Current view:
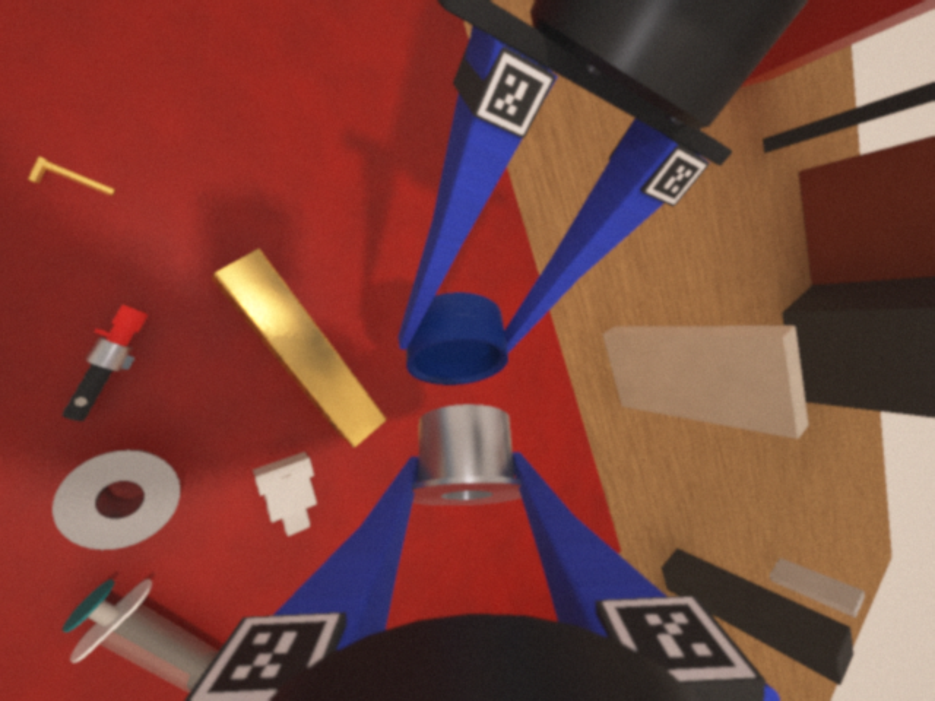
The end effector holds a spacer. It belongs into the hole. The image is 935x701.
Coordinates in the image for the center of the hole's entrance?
(457, 364)
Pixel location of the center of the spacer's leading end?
(464, 421)
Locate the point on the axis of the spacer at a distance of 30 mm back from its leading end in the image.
(466, 494)
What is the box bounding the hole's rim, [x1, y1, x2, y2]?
[414, 342, 500, 382]
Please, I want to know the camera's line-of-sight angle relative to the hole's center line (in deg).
63 degrees
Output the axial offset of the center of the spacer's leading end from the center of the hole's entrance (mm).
28.9 mm
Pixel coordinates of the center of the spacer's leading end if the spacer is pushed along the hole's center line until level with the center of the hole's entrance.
(458, 360)
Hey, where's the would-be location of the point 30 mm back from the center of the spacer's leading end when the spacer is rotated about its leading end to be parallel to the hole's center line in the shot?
(471, 494)
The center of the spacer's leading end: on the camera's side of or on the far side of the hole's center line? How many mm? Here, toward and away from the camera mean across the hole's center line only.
Camera's side, 3.9 mm
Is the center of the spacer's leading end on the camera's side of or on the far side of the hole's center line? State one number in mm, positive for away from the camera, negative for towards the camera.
-3.9
